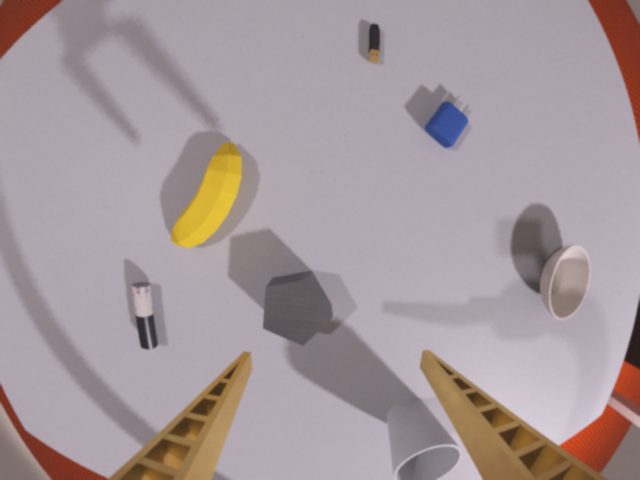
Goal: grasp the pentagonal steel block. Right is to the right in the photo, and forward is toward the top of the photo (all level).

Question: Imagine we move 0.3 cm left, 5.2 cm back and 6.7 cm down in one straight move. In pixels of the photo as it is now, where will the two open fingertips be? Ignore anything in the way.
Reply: (273, 372) and (380, 372)

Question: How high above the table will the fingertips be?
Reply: 5.5 cm

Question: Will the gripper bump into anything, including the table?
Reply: No
